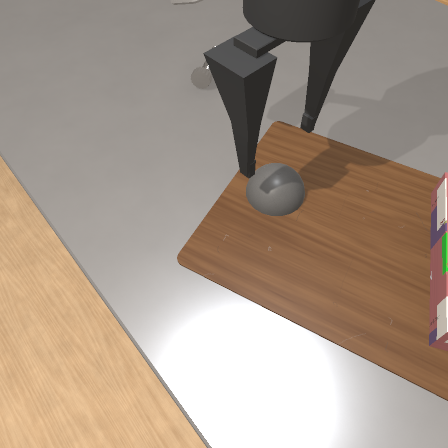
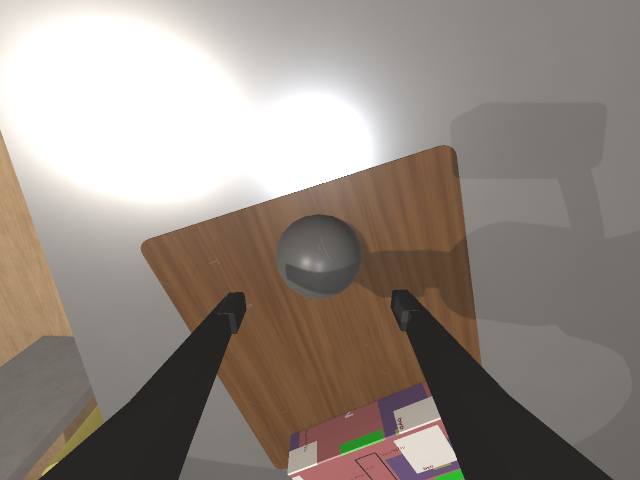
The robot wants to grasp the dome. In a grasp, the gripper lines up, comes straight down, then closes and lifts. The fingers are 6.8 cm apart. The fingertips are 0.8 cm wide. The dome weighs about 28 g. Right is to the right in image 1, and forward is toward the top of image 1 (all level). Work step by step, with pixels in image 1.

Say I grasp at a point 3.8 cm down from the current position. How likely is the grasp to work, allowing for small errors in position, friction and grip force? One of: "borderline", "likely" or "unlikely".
Open fingertips: [248, 199] and [298, 160]
Their height above the table: 1.7 cm
Way in: clear.
The fingers overlap it by 1.1 cm from their tips.
They meet a corner or a slope.
That's too steep for friction to hold.
Answer: unlikely
